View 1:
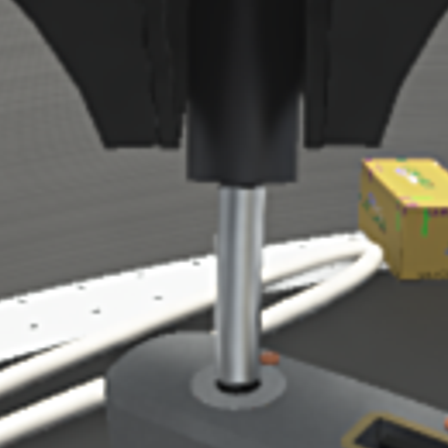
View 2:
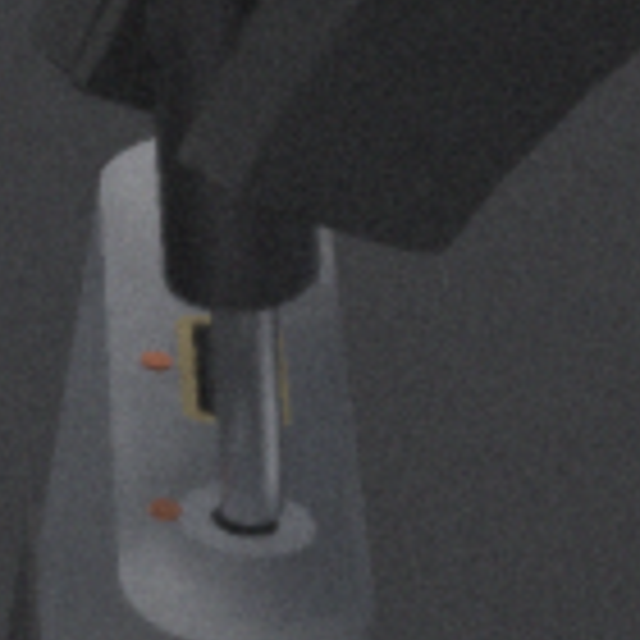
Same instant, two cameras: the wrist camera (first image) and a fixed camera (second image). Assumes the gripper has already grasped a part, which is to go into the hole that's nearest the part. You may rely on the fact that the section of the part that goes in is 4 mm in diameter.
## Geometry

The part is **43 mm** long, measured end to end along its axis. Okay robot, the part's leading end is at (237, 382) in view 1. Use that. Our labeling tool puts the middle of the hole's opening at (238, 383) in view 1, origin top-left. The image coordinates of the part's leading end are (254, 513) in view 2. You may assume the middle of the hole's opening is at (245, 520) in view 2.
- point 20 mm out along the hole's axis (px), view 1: (234, 169)
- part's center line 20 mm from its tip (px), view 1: (242, 156)
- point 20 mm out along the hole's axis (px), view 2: (301, 231)
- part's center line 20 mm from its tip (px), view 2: (240, 241)
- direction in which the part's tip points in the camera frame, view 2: [0.18, 0.75, 0.64]
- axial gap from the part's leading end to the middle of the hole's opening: 0.5 mm
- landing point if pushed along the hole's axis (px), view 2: (252, 519)
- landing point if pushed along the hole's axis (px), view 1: (237, 386)
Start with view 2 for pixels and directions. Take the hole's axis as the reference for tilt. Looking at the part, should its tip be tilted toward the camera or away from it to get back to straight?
toward
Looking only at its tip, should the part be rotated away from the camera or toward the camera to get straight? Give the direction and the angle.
Toward the camera, 8°
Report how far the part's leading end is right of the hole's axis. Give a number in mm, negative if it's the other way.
0.5
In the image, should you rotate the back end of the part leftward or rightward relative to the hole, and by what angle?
Rightward, 11°
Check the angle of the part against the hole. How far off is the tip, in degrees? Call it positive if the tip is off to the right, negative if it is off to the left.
+11°
